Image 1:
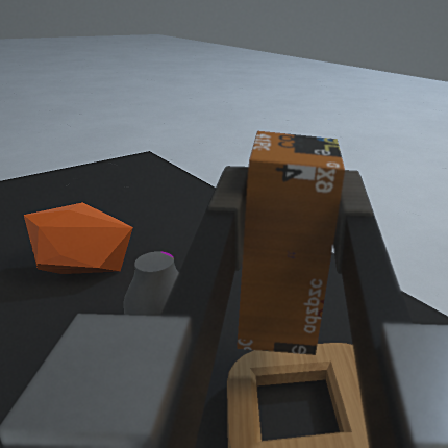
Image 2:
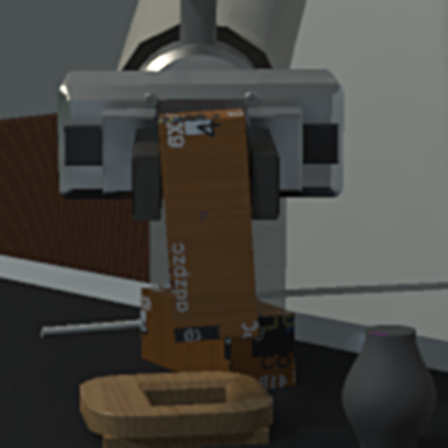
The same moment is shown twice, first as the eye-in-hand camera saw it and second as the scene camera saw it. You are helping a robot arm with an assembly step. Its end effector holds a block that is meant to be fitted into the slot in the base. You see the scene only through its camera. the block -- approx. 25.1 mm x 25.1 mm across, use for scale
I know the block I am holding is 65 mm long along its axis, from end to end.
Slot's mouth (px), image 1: (297, 397)
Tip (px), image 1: (277, 325)
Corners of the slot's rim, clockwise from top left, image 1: (255, 371), (327, 365), (344, 427), (261, 436)
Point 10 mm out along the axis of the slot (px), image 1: (298, 375)
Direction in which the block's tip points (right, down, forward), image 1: [-0.10, 0.91, 0.41]
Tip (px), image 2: (215, 331)
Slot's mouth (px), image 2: (191, 392)
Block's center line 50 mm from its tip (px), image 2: (204, 165)
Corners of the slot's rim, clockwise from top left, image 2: (143, 384), (225, 380), (241, 400), (155, 404)
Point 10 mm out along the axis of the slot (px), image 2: (191, 361)
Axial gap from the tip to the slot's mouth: 21.4 mm
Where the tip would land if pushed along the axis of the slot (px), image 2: (216, 400)
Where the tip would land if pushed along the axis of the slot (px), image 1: (276, 373)
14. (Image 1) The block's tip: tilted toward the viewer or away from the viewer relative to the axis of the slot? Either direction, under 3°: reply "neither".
neither
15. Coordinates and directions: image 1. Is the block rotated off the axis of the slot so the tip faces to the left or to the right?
Left
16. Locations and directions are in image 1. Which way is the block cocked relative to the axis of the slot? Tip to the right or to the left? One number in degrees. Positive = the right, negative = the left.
-4
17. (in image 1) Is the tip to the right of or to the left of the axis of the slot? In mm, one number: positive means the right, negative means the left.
-7.5
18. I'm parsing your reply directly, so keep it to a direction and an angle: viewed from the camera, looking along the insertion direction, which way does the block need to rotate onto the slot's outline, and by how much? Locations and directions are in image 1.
counterclockwise 9°
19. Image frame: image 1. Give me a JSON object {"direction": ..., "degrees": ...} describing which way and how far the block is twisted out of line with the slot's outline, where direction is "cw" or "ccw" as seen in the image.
{"direction": "cw", "degrees": 9}
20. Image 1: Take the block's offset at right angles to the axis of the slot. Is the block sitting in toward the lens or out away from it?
out
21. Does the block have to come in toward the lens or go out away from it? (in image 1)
in
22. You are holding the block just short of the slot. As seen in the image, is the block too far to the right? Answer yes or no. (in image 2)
Yes
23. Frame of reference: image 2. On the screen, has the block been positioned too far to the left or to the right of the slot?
It has been positioned too far to the right.
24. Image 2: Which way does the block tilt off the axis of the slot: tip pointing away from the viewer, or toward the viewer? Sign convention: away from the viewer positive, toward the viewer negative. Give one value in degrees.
-1
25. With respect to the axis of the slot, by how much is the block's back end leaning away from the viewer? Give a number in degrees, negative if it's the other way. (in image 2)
+1
